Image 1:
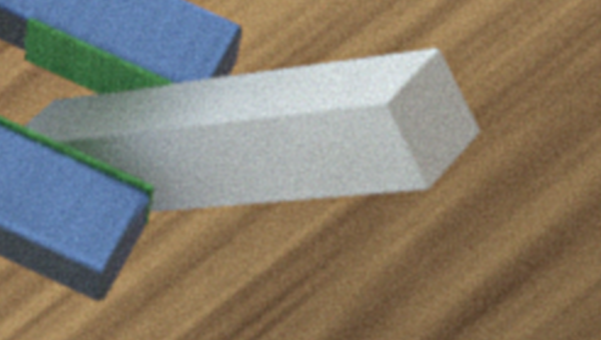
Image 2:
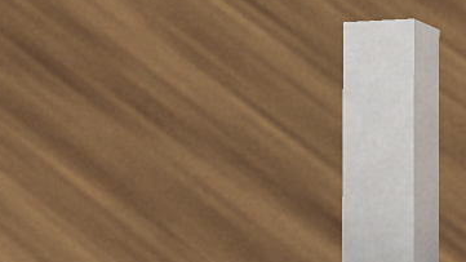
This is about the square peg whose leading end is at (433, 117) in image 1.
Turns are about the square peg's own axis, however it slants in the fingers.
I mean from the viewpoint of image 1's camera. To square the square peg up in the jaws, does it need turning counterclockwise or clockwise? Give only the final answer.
Counterclockwise
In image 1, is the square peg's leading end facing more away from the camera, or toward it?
Toward
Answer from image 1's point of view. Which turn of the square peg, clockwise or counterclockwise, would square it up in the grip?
Counterclockwise
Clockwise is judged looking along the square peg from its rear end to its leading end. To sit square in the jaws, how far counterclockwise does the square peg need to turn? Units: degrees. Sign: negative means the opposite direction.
-17
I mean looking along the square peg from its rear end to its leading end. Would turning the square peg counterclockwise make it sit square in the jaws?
No
